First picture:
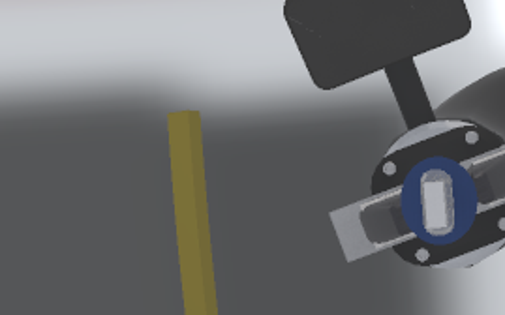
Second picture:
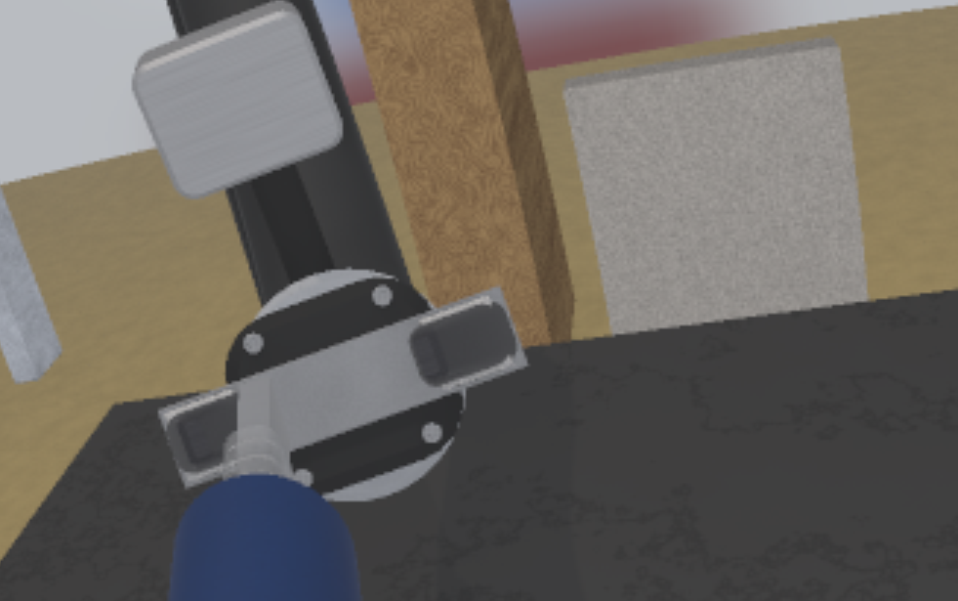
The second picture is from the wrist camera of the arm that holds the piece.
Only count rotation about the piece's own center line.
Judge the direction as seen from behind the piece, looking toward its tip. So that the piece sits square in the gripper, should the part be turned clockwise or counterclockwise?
clockwise
